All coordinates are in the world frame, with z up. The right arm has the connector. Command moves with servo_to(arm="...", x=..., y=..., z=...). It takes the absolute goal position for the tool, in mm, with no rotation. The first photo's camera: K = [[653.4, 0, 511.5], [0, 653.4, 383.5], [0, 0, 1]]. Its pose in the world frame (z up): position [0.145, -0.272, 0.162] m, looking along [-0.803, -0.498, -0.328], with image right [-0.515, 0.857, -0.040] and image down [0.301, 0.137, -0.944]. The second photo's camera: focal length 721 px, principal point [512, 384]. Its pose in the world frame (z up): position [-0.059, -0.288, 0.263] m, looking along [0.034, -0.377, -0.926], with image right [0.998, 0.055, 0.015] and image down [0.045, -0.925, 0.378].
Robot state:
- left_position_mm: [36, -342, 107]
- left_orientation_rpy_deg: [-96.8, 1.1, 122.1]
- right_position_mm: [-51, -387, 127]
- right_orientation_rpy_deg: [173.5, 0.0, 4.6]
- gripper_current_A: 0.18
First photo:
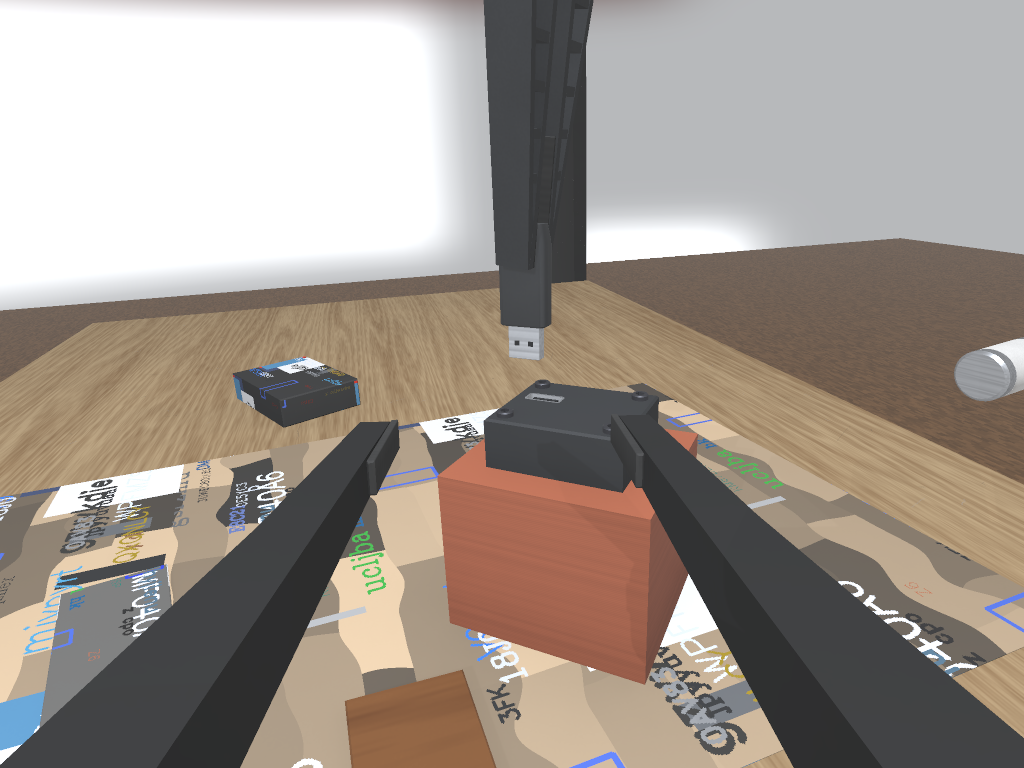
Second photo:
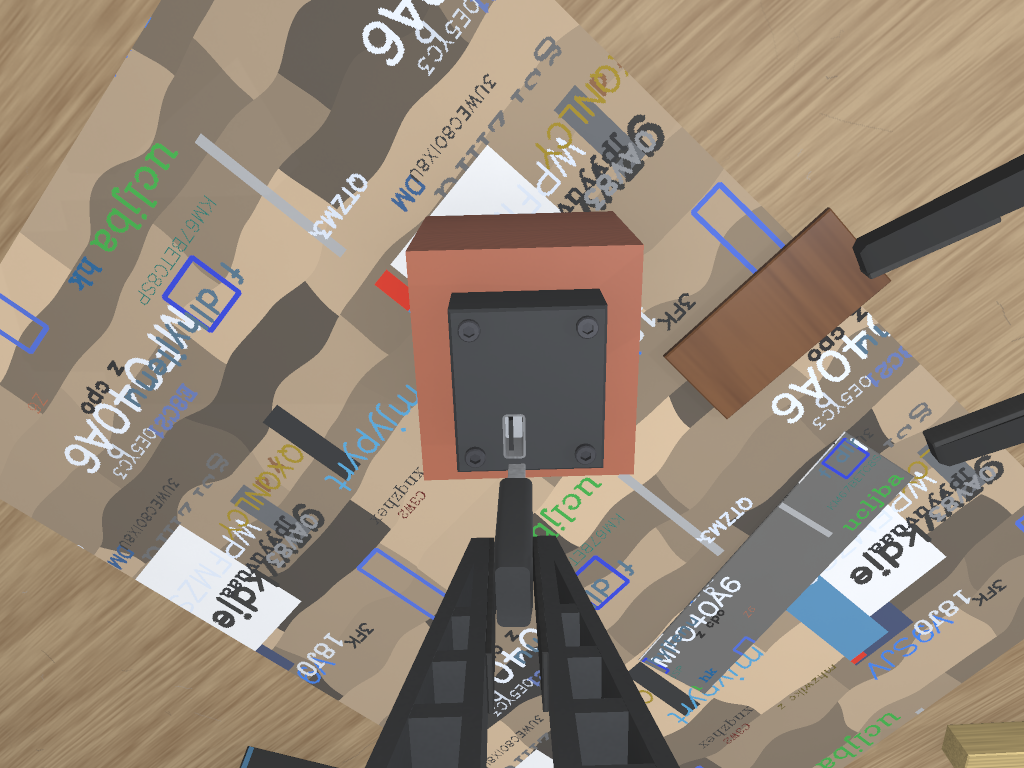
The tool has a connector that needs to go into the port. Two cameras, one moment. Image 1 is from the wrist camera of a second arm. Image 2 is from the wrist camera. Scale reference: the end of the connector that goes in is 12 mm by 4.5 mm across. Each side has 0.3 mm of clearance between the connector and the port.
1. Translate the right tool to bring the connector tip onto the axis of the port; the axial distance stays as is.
servo_to(arm="right", x=-52, y=-380, z=127)
